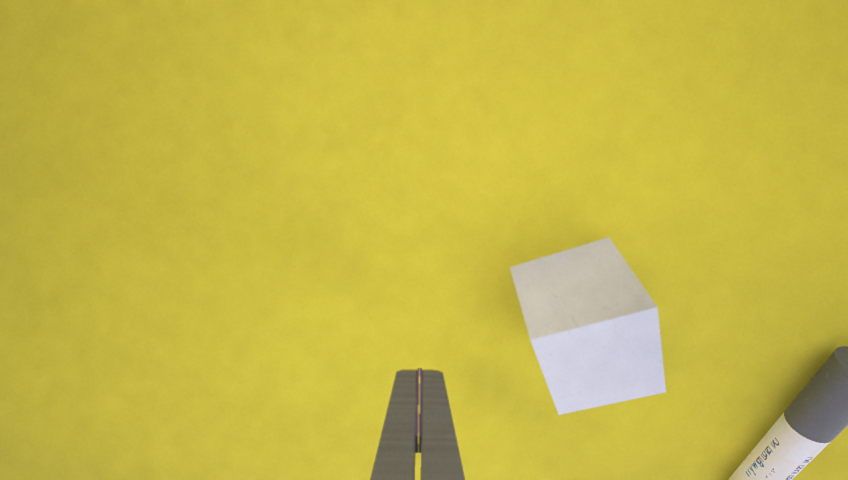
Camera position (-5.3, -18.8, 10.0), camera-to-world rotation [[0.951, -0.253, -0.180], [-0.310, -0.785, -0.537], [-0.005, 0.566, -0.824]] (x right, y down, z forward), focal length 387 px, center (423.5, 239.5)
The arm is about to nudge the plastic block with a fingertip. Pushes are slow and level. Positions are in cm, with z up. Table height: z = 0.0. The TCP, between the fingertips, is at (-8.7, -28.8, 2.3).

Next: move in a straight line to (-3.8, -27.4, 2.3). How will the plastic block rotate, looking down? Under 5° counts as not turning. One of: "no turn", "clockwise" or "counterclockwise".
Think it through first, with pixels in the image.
The push goes from (419, 376) to (574, 312).
In the image, it goes mostly right.
The center of mass is at (583, 326). Projected to the push's height, it's at (592, 346).
The push's line passes above the center of mass.
Pushing right, above the center of mass, turns it clockwise.
Answer: clockwise
